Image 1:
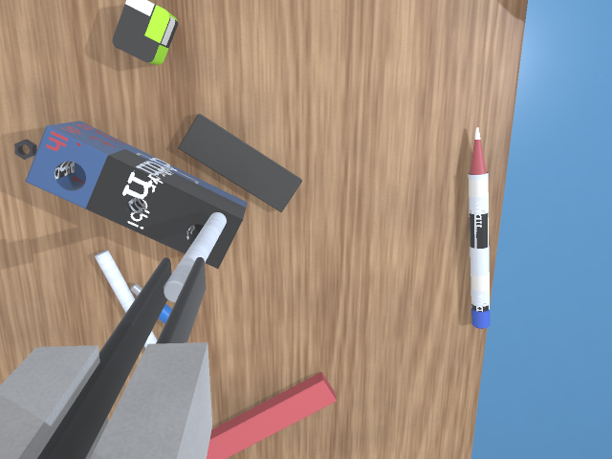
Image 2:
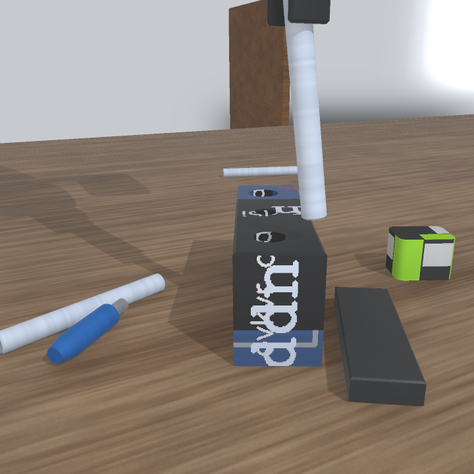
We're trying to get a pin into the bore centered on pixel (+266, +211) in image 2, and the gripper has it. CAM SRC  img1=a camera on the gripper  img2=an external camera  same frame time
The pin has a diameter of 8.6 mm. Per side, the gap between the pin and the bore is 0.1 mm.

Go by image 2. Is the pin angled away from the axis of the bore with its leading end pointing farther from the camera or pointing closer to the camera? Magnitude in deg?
closer, 2°
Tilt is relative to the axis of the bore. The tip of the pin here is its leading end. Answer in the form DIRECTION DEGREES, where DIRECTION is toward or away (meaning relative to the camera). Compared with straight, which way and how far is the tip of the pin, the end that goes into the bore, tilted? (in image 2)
toward 2
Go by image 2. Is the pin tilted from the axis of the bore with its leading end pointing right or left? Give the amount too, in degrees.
right, 6°
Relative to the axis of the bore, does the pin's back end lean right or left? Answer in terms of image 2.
left
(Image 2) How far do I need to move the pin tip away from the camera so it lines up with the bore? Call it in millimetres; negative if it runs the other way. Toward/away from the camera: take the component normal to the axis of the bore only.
38.5
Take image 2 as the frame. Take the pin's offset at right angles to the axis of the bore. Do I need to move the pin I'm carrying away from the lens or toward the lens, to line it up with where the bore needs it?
I need to move it away from the lens.
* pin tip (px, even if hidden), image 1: x=218, y=220
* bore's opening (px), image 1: x=136, y=206
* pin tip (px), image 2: x=314, y=217
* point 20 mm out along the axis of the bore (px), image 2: x=266, y=164
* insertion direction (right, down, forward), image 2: [0.01, 0.95, 0.31]
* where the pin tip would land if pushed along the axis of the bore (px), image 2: x=313, y=241
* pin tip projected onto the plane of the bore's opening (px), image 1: x=220, y=215
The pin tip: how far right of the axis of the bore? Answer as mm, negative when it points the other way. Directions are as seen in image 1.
42.2
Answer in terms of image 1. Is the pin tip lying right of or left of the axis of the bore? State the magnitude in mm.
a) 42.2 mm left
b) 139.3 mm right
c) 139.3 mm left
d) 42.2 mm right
d
